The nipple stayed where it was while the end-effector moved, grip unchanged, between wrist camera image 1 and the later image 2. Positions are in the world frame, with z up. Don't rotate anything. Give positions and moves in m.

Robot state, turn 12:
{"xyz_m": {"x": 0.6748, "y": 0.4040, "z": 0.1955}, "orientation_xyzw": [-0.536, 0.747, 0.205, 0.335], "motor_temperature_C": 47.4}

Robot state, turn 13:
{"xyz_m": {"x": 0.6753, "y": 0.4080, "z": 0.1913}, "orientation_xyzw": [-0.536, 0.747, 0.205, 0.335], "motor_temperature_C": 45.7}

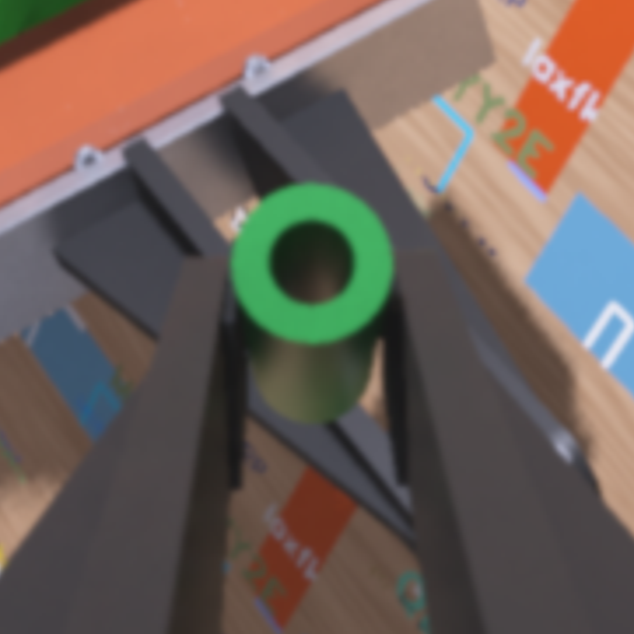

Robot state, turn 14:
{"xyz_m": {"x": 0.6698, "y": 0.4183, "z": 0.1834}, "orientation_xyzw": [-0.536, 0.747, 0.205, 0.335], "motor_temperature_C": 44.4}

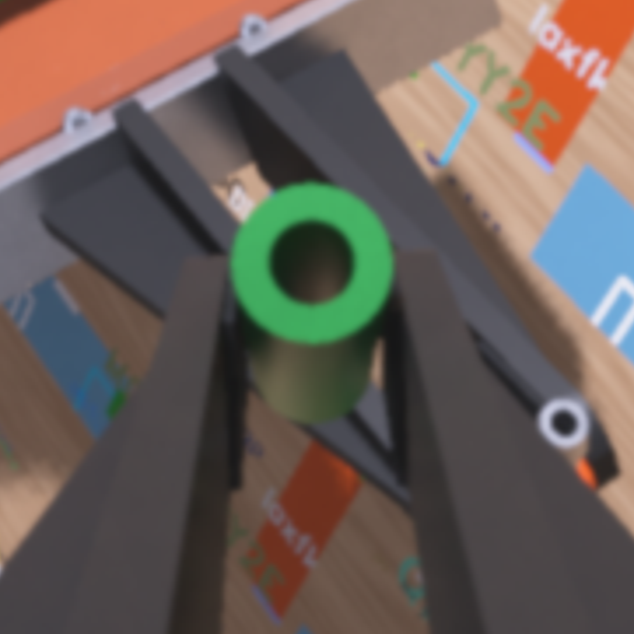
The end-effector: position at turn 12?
{"x": 0.6748, "y": 0.4040, "z": 0.1955}
